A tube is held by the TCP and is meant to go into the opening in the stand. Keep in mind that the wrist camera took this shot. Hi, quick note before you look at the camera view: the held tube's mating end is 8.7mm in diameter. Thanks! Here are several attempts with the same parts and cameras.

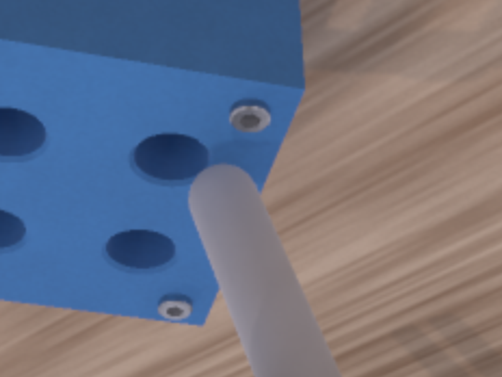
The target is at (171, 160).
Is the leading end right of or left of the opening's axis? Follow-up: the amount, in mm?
5.3 mm right
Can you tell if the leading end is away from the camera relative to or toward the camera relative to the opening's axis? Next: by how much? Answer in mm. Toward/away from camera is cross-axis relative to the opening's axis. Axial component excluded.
0.5 mm toward

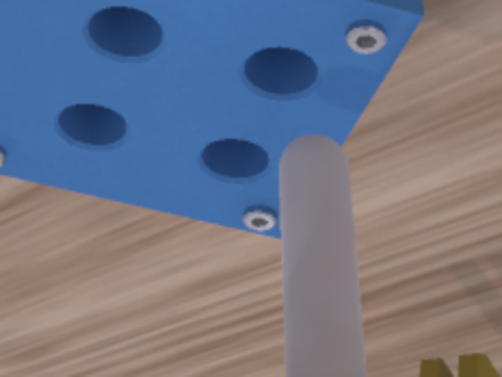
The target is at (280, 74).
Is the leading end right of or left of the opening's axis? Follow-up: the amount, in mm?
4.5 mm right
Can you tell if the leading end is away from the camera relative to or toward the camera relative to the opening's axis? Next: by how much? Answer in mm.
0.2 mm away

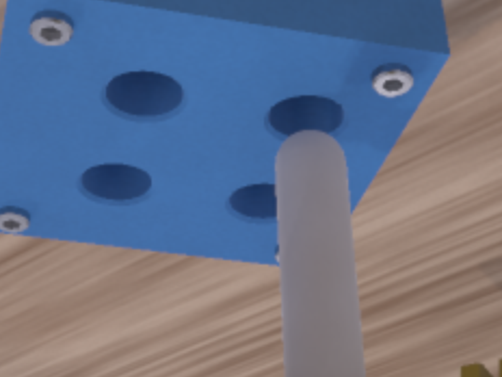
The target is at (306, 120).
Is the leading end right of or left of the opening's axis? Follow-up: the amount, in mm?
0.2 mm right
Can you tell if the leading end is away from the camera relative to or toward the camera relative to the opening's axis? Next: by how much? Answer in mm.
2.5 mm toward

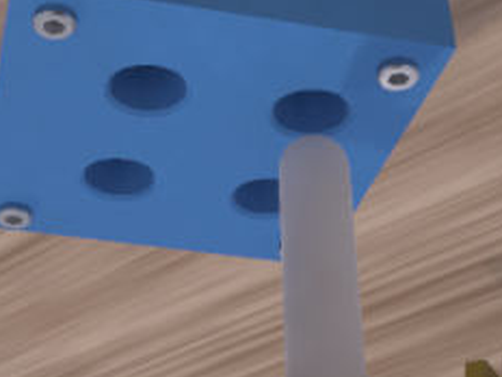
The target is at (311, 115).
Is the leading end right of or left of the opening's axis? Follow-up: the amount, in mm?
0.0 mm
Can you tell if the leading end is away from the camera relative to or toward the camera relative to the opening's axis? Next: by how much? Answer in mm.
0.0 mm

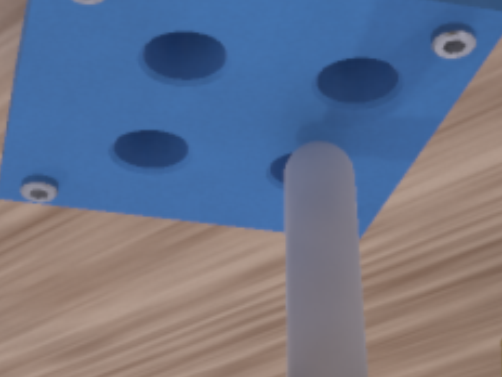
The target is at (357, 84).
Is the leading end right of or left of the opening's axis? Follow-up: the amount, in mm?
5.4 mm left
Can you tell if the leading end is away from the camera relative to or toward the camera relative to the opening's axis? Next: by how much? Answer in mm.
11.0 mm away
